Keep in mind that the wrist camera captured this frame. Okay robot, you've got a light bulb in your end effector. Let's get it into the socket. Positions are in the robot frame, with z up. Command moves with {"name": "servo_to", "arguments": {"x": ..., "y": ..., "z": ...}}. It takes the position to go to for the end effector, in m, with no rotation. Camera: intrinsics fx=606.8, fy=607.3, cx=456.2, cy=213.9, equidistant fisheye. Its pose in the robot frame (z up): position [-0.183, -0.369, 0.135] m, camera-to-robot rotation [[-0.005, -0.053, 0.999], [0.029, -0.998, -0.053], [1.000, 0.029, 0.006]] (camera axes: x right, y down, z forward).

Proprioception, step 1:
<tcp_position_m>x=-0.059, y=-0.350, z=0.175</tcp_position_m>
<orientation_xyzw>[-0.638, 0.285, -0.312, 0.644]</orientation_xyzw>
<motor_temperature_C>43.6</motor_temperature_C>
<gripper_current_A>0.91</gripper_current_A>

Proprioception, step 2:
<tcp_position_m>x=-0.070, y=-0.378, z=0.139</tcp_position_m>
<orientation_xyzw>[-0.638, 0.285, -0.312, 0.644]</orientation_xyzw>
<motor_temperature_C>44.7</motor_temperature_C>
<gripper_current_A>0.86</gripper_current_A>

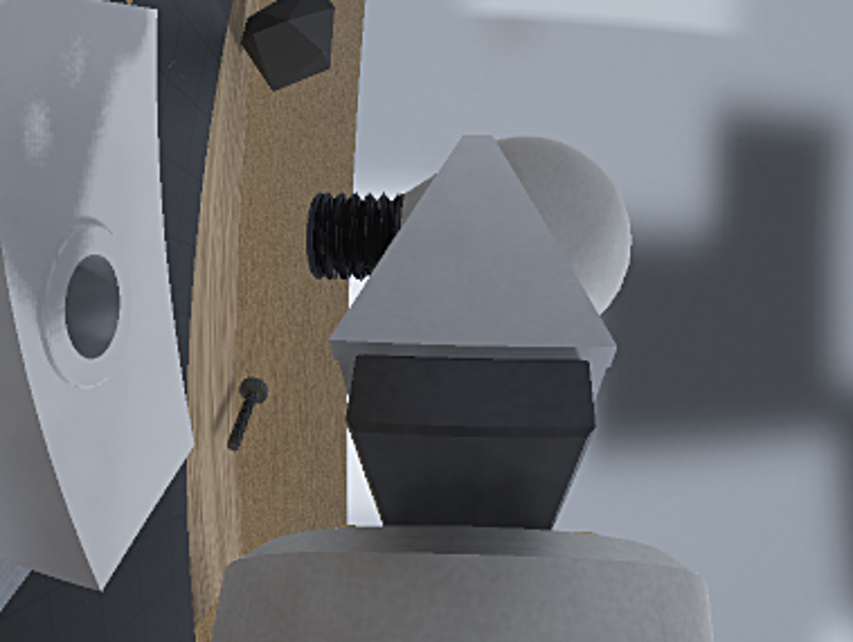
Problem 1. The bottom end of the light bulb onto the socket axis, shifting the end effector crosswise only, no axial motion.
{"name": "servo_to", "arguments": {"x": -0.091, "y": -0.390, "z": 0.139}}

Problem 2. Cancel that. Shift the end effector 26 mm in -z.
{"name": "servo_to", "arguments": {"x": -0.070, "y": -0.378, "z": 0.113}}
